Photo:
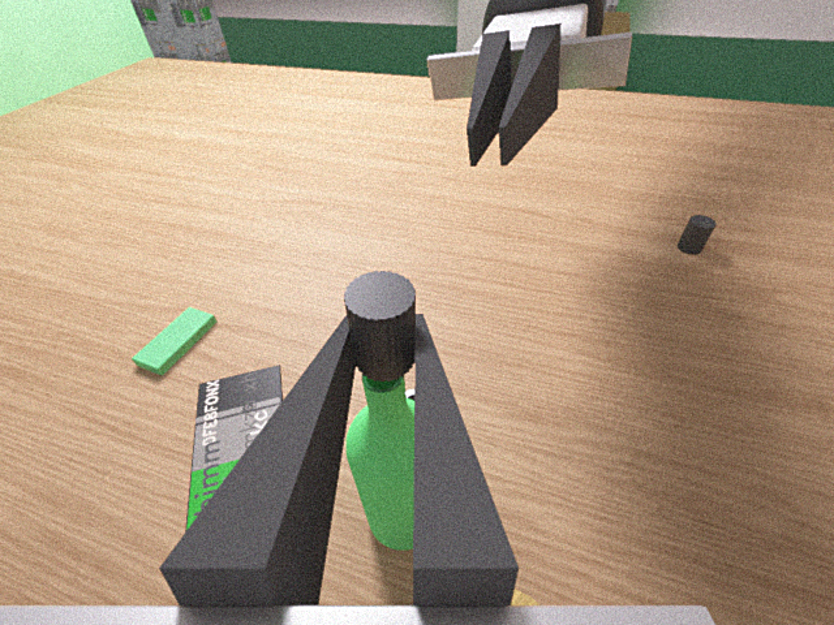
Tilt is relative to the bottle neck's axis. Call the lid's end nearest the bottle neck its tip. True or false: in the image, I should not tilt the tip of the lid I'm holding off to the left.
True

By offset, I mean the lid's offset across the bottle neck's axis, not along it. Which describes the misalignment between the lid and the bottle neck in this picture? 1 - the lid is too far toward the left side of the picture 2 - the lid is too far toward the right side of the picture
2

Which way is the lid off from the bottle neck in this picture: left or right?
right

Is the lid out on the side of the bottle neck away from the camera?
Yes

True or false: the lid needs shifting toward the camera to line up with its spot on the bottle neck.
True
